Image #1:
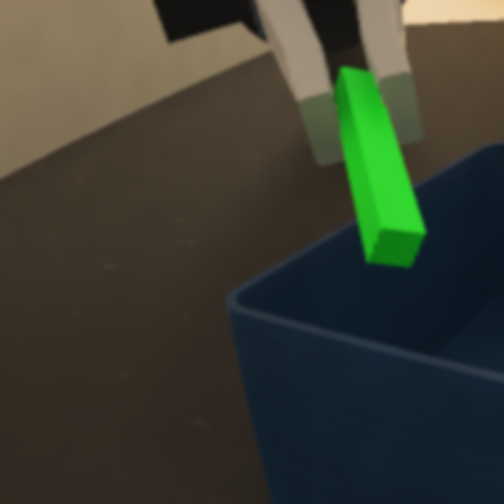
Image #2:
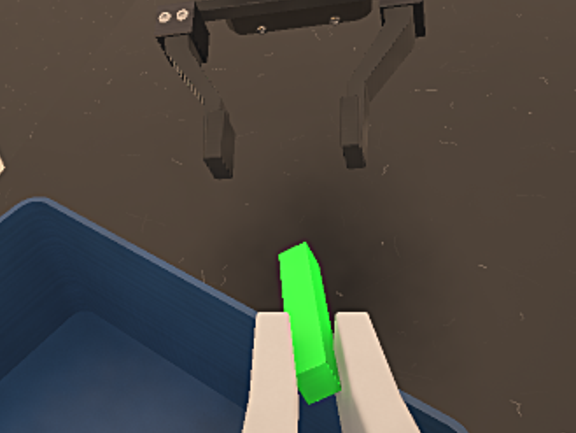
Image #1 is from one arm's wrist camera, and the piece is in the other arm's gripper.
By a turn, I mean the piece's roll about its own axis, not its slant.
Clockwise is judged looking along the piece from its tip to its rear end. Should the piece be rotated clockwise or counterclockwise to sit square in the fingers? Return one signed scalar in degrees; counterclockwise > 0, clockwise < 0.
+29

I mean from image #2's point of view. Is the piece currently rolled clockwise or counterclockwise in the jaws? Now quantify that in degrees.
Counterclockwise, 29 deg

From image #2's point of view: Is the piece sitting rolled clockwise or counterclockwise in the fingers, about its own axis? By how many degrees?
Counterclockwise, 29 deg
